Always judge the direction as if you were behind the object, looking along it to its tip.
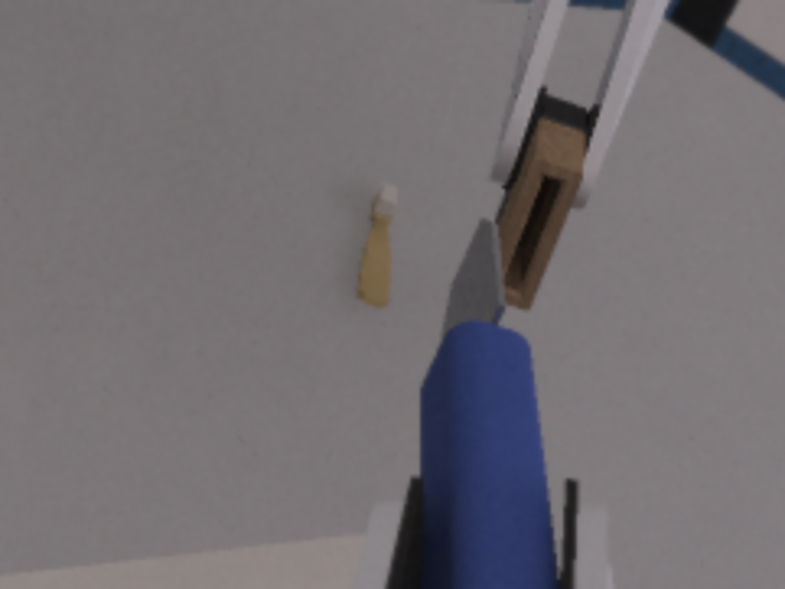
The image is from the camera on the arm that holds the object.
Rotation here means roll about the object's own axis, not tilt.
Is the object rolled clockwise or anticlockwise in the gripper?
Clockwise
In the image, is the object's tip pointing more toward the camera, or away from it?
Away
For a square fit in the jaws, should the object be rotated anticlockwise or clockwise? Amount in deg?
Anticlockwise, 22 deg
